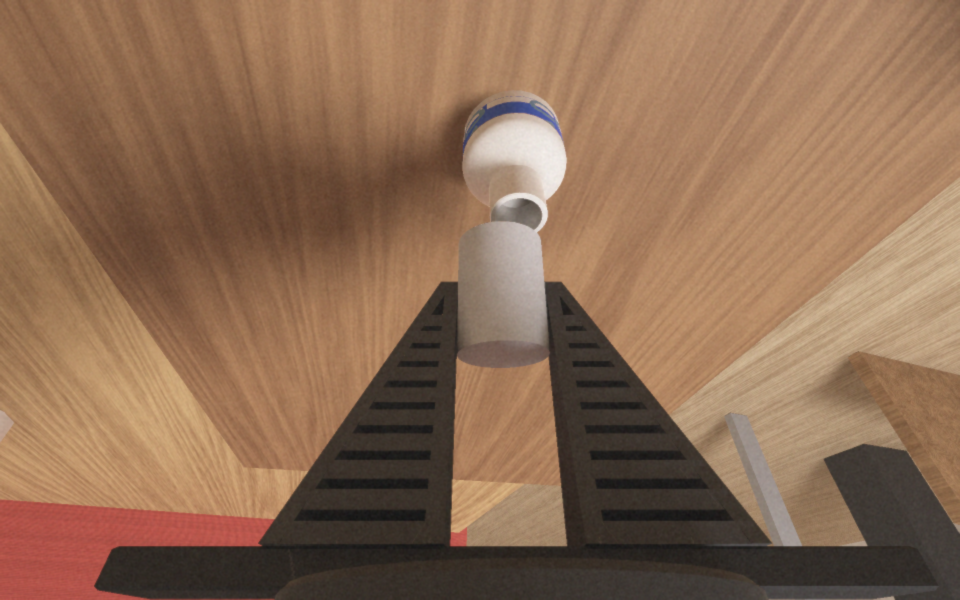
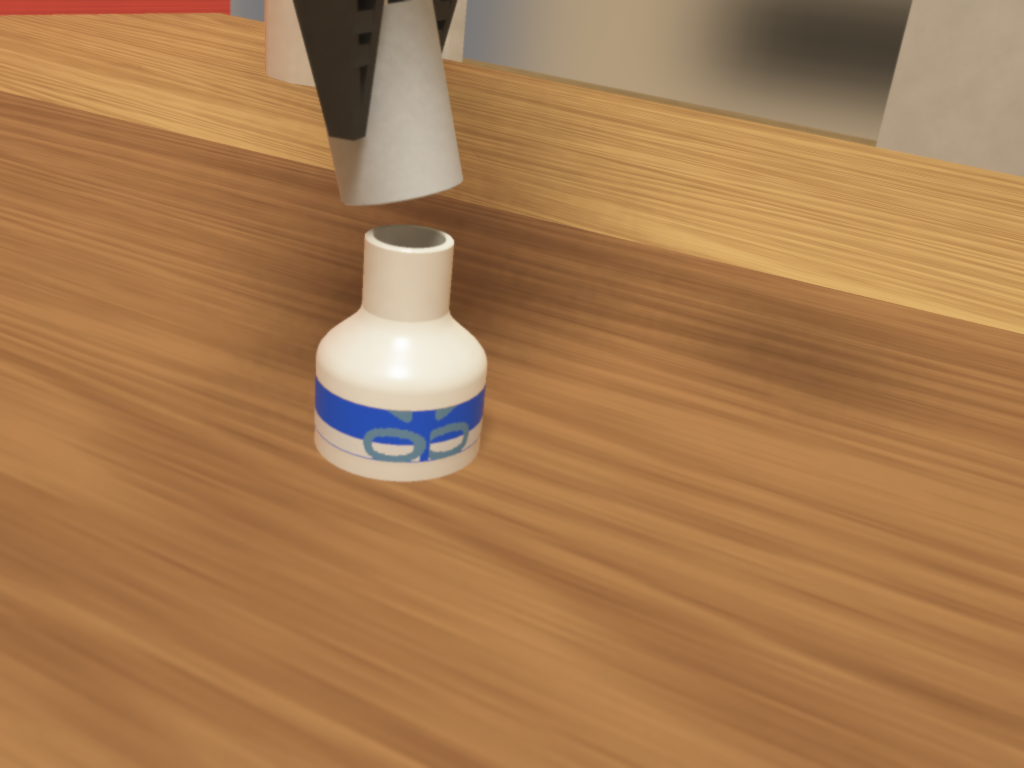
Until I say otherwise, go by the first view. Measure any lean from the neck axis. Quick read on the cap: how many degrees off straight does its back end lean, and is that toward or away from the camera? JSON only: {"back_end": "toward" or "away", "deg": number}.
{"back_end": "away", "deg": 15}
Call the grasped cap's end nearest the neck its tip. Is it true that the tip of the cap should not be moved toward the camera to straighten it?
Yes
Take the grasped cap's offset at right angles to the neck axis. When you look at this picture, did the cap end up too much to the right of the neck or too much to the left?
left
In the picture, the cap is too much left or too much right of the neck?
Too much left
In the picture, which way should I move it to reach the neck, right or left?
right
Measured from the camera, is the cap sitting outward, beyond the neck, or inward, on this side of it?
Outward
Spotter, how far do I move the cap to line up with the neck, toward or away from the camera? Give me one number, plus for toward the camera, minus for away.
+3.4 mm
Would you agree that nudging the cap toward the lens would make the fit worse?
No
